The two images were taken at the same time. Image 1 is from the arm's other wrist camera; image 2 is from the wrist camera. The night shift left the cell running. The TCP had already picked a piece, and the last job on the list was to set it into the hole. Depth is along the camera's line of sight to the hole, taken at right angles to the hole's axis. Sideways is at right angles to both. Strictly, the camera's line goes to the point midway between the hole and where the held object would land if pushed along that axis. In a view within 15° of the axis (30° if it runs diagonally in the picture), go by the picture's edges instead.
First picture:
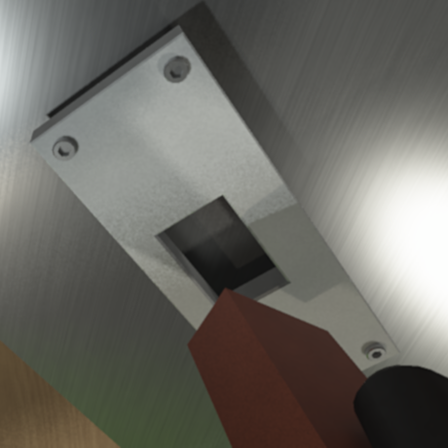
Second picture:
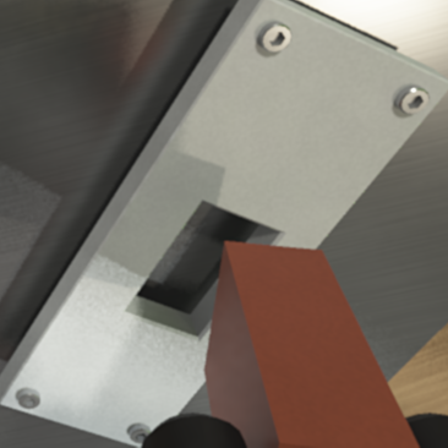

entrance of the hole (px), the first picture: (224, 259)
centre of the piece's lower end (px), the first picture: (258, 337)
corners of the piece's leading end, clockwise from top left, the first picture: (225, 287), (327, 330), (288, 382), (187, 344)
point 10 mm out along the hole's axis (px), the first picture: (233, 286)
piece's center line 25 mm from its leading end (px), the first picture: (316, 428)
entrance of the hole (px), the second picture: (200, 275)
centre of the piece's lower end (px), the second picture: (259, 313)
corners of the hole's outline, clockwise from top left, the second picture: (203, 203), (282, 234), (198, 339), (124, 313)
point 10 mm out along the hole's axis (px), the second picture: (214, 310)
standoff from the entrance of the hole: 18 mm
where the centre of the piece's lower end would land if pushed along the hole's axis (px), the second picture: (227, 245)
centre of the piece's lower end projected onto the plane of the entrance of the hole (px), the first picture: (239, 284)
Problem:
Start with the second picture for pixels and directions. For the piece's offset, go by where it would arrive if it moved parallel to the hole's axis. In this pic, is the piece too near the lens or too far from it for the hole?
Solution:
Too near
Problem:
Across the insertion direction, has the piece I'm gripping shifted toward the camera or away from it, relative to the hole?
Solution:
It has shifted toward the camera.
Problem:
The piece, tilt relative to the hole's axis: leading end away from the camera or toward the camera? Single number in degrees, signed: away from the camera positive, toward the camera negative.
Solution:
7.5
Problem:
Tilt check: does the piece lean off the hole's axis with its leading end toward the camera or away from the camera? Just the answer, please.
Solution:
away
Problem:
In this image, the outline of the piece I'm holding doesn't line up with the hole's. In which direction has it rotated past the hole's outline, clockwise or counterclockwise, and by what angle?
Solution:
Counterclockwise, 24.2°.
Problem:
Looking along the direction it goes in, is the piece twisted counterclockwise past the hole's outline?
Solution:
Yes.
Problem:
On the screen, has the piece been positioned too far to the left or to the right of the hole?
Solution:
It has been positioned too far to the right.
